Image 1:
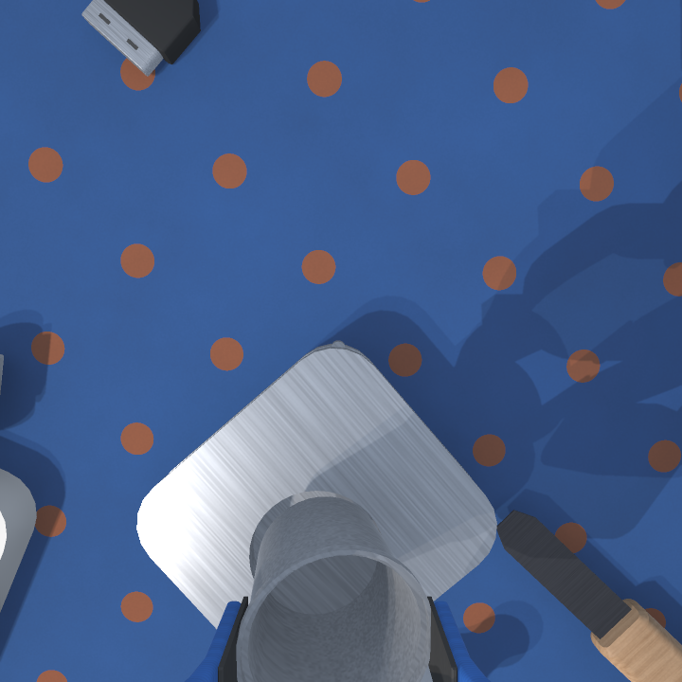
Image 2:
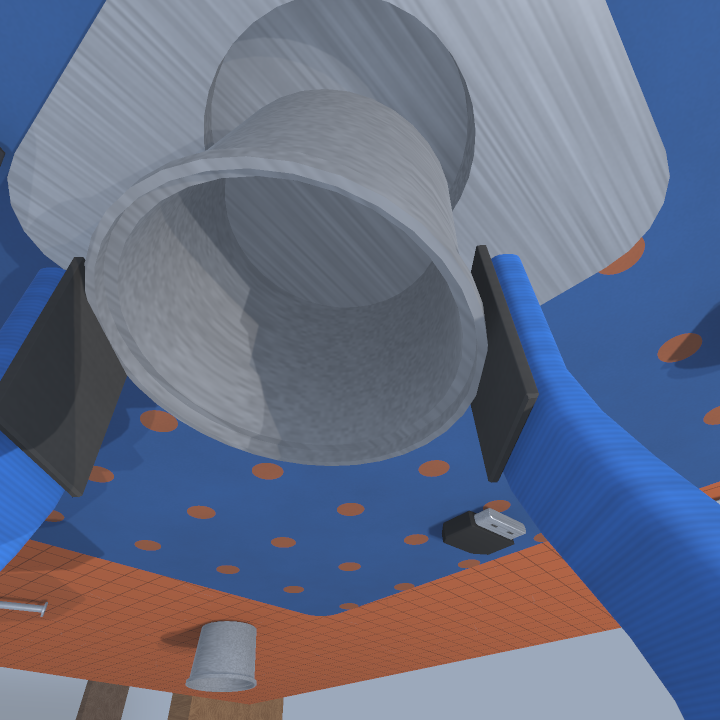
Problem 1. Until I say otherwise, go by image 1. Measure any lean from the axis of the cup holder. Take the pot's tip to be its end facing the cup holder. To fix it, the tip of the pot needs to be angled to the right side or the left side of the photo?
It needs to be angled to the right side.
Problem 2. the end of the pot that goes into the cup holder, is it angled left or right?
left
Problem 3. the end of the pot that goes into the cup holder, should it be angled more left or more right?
right
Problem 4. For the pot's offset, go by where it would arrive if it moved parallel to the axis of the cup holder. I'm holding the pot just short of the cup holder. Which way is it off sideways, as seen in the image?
Right.
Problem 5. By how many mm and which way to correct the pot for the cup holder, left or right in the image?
1.0 mm left
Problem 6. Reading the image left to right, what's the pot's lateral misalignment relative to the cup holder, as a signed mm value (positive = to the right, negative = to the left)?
+1.0 mm
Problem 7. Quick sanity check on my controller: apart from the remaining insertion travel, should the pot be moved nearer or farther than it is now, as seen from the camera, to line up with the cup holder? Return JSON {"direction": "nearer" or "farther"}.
{"direction": "farther"}
